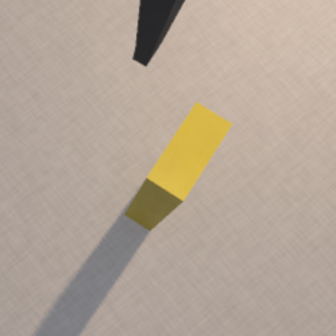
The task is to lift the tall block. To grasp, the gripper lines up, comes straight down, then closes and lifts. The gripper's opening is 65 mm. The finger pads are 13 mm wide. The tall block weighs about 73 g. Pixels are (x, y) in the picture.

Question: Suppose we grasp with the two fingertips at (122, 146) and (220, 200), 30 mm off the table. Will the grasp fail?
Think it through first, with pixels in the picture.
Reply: Way in: clear.
The fingers overlap it by 64 mm from their tips.
Width at the pads: 19 mm
Once gripped, the pads press on it head-on.
Weight: about 73 g
Center of mass: (169, 176), 8 mm horizontally from the middle of where it's gripped
The pads can hold that.
Answer: No.
